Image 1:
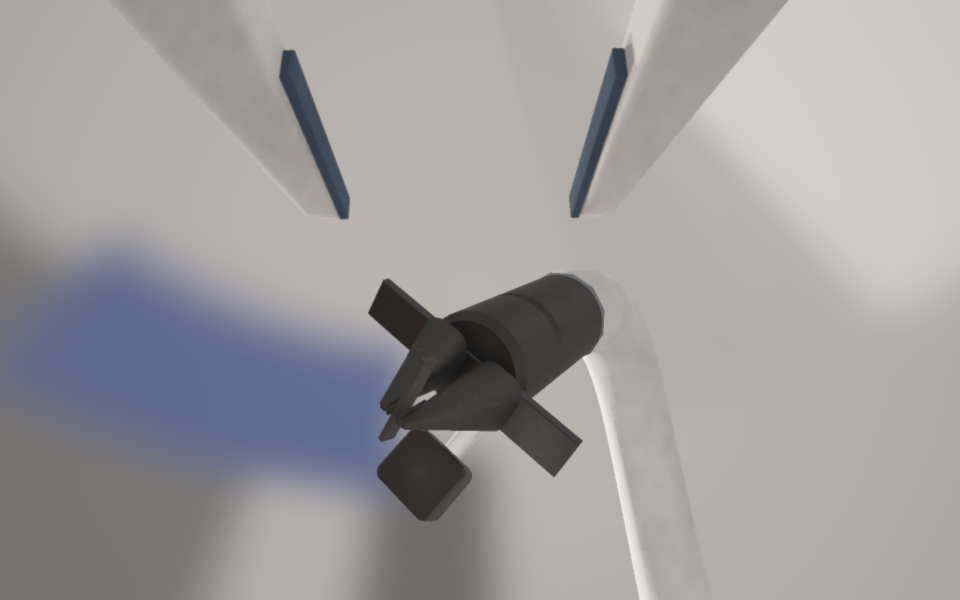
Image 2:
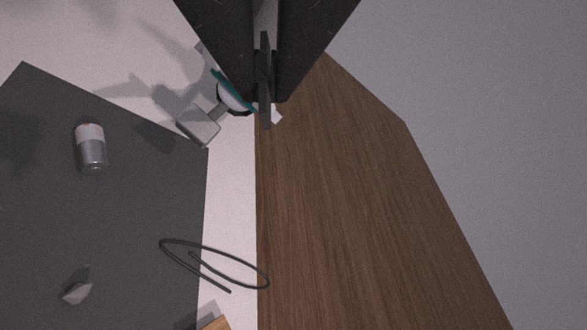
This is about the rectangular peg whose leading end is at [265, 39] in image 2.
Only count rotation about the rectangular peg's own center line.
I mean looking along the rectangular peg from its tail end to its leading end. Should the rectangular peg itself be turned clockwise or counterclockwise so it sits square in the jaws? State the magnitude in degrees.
clockwise, 13°
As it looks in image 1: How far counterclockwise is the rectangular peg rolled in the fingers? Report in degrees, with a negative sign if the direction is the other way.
-13
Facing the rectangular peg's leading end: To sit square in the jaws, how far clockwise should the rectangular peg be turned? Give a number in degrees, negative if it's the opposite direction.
-13
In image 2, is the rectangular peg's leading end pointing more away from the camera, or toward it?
away
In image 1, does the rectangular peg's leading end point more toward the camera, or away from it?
toward
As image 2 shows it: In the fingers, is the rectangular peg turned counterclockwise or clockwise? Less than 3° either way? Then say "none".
counterclockwise
